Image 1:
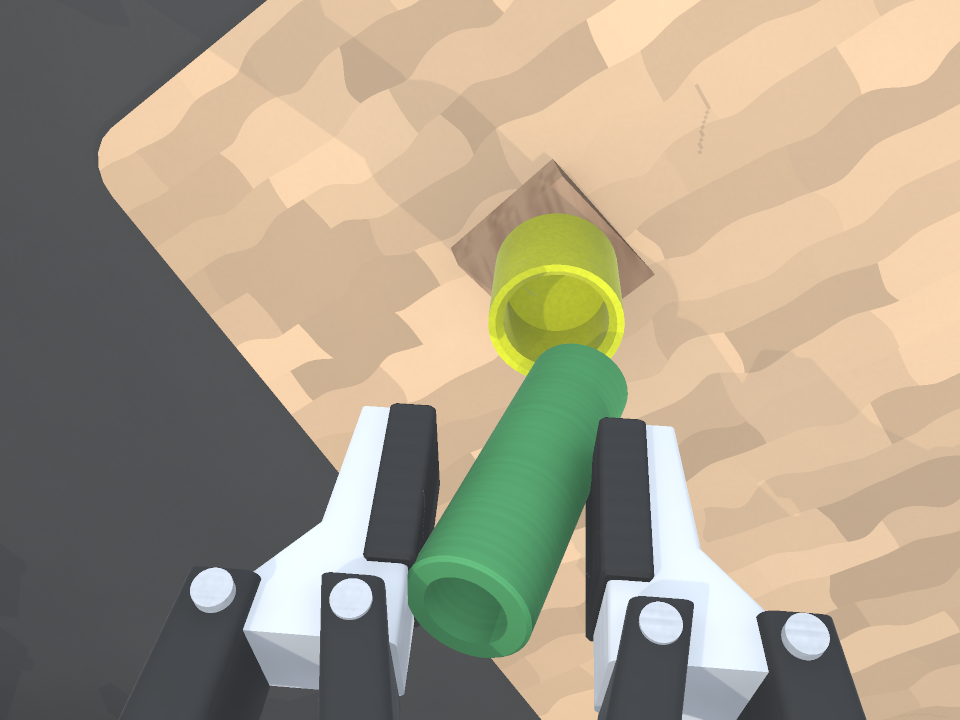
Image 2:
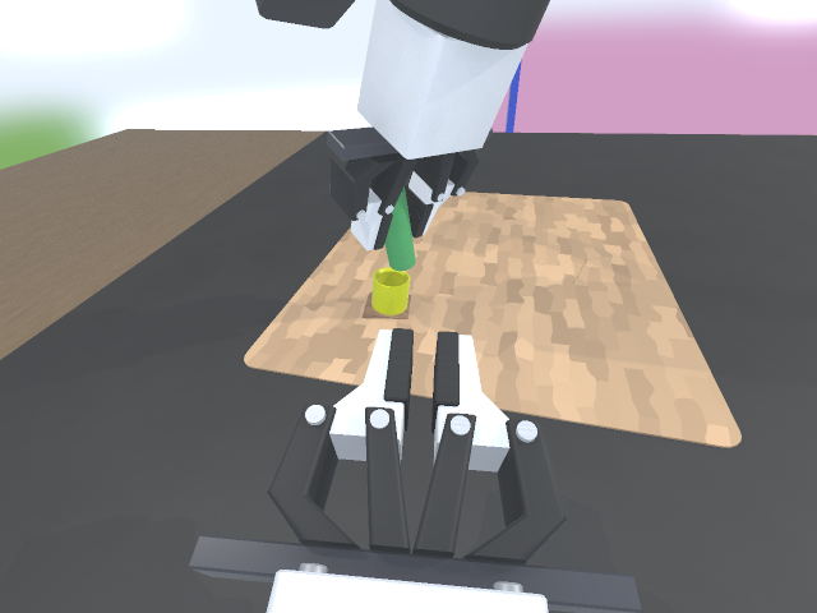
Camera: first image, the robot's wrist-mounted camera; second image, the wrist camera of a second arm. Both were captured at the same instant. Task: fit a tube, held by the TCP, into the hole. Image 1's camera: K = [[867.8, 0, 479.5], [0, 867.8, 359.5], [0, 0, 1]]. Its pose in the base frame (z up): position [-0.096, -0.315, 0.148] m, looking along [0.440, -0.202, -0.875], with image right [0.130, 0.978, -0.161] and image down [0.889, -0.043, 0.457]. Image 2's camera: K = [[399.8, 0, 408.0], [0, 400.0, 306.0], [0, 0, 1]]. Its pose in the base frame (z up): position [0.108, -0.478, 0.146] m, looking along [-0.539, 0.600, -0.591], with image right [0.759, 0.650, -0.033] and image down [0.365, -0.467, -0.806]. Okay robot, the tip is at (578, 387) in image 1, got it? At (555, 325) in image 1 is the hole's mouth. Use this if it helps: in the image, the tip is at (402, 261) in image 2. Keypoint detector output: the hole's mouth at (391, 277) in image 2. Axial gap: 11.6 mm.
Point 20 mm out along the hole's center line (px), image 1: (555, 394)
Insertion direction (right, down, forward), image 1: [0.07, -0.54, 0.84]
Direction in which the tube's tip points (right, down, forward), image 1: [0.36, -0.50, 0.79]
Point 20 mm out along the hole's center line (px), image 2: (394, 247)
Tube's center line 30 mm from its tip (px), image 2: (394, 219)
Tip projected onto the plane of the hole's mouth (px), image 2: (400, 278)
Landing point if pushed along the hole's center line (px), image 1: (576, 348)
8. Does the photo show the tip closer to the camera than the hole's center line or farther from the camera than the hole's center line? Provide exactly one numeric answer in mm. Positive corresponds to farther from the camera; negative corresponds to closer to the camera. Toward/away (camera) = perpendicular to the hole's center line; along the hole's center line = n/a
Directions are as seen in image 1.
4.5
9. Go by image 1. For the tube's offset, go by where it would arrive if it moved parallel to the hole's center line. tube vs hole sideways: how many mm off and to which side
3.4 mm, right
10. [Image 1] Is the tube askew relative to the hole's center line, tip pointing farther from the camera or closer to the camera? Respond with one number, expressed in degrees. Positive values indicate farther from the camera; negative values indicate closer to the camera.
1
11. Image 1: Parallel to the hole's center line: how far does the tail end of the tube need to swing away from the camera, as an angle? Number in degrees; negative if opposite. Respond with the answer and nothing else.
1
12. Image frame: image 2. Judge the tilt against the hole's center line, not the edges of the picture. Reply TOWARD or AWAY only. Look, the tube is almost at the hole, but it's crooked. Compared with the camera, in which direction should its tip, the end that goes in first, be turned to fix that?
TOWARD
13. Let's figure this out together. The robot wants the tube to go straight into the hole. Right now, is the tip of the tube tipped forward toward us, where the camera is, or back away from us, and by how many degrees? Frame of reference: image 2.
Back away from us, 11 degrees.
